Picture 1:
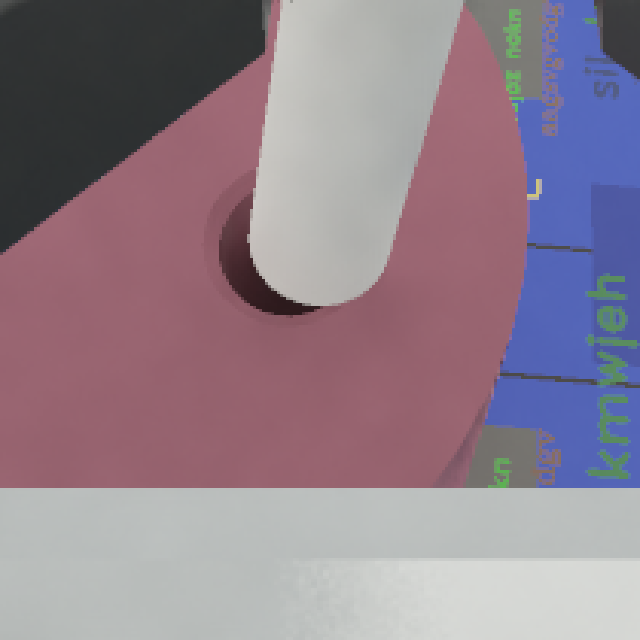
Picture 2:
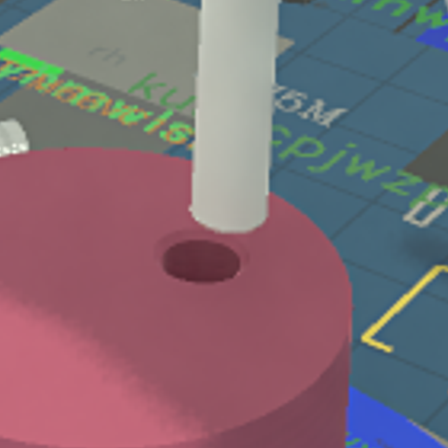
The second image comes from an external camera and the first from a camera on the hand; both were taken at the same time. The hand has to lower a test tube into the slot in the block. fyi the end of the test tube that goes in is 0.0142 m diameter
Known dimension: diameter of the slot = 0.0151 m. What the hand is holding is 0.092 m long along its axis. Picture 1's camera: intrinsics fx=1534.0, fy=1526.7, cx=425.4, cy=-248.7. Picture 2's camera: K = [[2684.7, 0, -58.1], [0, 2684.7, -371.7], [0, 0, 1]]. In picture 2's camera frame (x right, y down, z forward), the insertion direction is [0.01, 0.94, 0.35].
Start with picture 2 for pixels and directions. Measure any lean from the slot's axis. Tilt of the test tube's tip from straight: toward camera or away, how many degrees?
Toward, 5°

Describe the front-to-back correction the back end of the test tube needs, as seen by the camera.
Leaning toward the camera

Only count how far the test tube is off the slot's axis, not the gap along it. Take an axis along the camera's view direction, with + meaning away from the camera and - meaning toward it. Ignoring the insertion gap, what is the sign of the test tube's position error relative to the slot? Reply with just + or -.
-

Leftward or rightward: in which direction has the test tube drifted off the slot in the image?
Rightward

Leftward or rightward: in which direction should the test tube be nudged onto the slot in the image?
Leftward

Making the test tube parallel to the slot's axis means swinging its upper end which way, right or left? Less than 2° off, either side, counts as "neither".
neither

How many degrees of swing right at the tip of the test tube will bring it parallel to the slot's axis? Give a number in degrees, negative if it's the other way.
1

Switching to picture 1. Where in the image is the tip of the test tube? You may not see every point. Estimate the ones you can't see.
(319, 241)

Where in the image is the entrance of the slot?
(290, 240)

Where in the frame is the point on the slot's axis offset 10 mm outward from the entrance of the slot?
(290, 199)

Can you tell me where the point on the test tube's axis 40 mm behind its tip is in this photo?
(367, 20)

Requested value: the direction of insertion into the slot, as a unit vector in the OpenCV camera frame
[-0.07, 0.65, 0.75]

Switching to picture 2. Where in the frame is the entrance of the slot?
(201, 255)

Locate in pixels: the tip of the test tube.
(228, 217)

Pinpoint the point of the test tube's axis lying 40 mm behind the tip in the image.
(239, 21)

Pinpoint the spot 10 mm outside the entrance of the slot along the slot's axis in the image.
(202, 209)

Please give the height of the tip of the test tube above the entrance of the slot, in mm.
9.0 mm

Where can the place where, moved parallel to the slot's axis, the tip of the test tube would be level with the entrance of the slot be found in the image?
(227, 258)

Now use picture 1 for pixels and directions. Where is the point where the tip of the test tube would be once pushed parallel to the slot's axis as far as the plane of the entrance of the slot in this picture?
(317, 277)
